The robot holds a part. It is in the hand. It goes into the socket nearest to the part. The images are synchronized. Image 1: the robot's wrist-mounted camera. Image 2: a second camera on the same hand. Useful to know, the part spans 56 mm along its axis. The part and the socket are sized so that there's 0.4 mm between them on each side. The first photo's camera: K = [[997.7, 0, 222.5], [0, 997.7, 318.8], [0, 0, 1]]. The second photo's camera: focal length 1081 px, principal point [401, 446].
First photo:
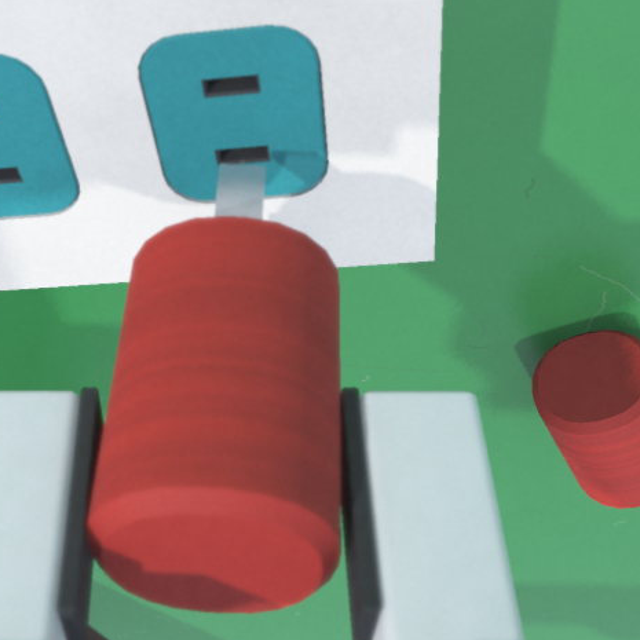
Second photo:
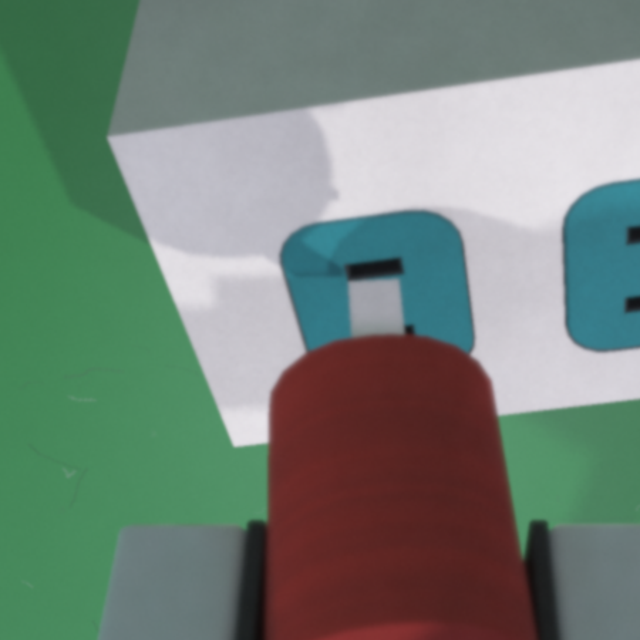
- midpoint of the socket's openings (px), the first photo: [237, 122]
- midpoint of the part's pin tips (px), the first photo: [242, 200]
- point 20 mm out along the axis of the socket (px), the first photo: [233, 221]
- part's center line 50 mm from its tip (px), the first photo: [215, 518]
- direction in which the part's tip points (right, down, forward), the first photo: [0.07, -0.77, 0.63]
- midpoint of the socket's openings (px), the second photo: [381, 303]
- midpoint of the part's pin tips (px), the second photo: [374, 319]
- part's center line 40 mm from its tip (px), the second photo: [395, 576]
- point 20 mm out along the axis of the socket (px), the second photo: [384, 409]
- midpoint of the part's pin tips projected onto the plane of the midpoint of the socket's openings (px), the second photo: [373, 270]
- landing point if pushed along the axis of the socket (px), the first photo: [243, 154]
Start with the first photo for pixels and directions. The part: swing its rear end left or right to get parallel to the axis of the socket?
right
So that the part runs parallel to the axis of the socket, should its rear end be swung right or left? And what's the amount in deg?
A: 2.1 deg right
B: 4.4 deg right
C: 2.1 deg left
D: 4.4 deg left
A
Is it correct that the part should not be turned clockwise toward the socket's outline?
Yes
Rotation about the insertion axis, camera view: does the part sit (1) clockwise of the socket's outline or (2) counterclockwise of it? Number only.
1
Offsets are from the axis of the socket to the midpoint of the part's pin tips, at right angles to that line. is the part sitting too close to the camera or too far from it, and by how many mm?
too far from the camera, 6 mm
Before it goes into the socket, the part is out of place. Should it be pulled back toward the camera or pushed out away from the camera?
Pulled back
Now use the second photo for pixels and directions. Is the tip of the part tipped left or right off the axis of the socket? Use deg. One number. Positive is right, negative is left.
-2.1
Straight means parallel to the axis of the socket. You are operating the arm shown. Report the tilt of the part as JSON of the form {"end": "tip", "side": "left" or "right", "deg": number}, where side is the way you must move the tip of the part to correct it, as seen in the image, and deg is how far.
{"end": "tip", "side": "right", "deg": 2.1}
